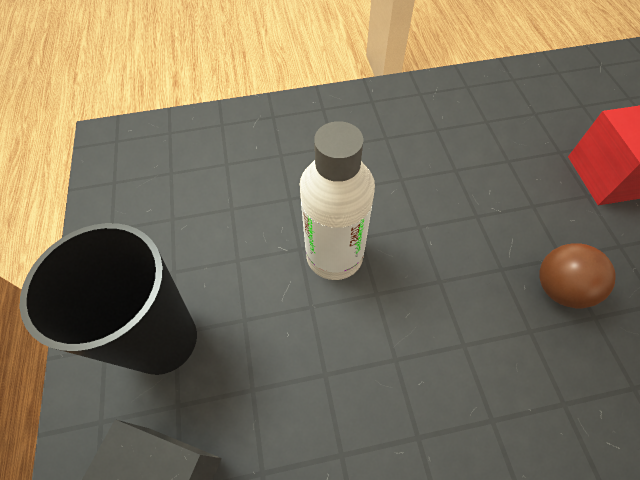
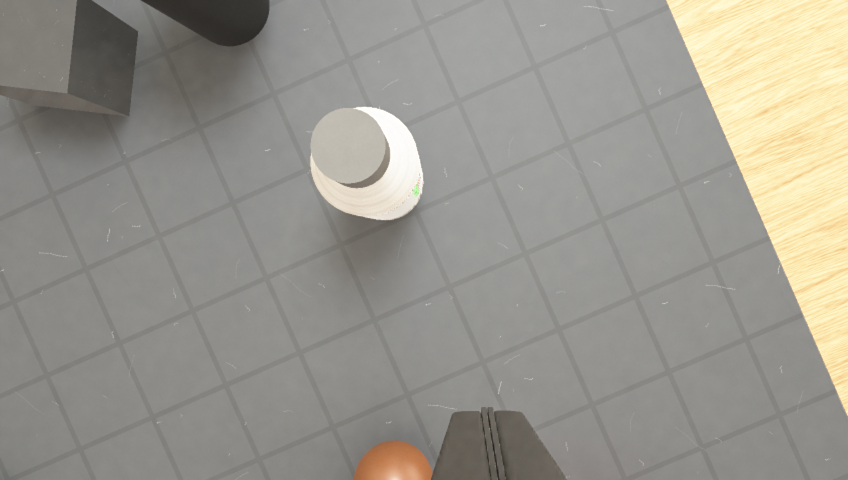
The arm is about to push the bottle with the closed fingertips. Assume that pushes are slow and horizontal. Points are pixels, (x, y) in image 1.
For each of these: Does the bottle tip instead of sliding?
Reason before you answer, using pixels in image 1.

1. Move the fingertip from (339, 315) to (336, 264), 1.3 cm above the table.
Center of mass: (336, 216)
The push is 1.3 cm up, and the edge of the base is 2.5 cm past the center of mass.
Tipping takes table friction over about 1.9, and most tables have less.
Answer: No.
